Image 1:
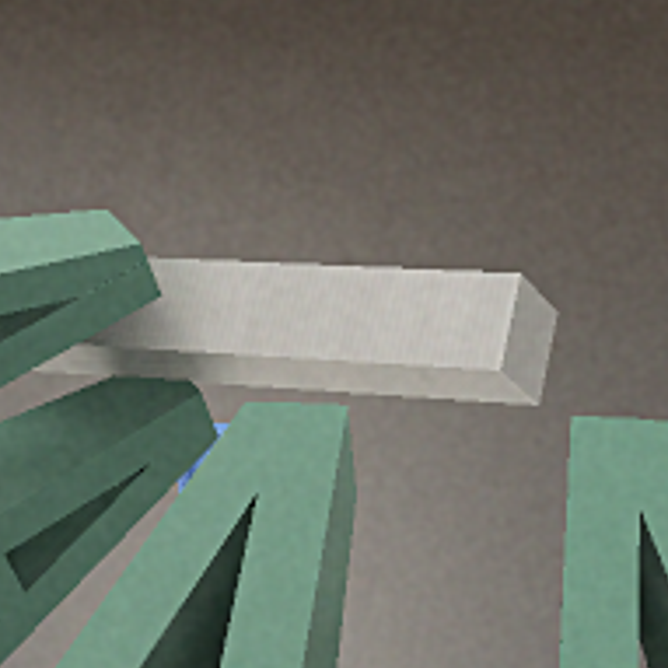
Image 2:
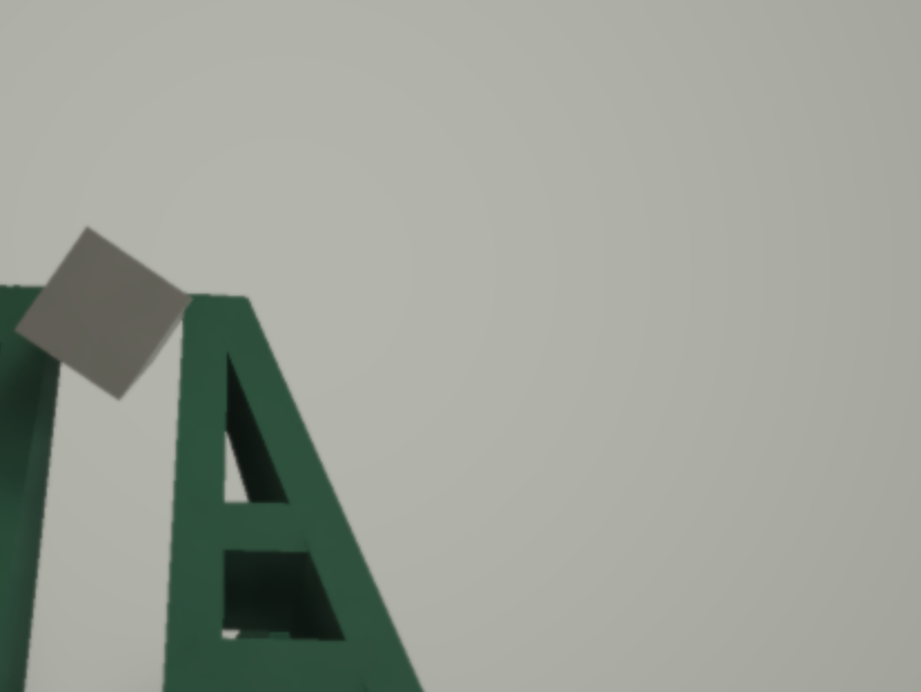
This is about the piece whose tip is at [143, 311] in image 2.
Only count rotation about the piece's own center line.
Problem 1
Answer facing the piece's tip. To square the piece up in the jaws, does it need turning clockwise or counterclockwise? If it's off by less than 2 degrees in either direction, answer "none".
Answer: Clockwise
